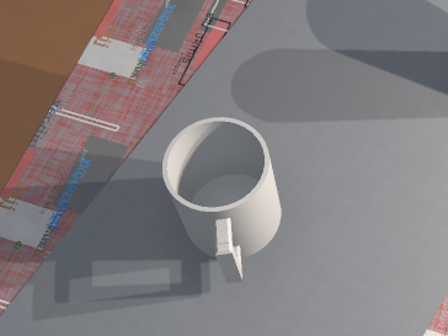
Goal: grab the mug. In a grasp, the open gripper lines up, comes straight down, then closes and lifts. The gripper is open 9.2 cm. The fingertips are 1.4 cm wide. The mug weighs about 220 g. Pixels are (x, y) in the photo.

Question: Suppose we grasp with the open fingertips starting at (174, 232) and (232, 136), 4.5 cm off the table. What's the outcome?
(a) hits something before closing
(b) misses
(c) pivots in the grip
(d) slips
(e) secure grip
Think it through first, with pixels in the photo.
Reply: Way in: clear.
The fingers overlap it by 4.6 cm from their tips.
Width at the pads: 7.4 cm
Once gripped, the pads press on it about 20° from head-on.
Weight: about 220 g
Center of mass: (226, 201), 2.2 cm horizontally from the middle of where it's gripped
The pads can hold that.
Answer: e
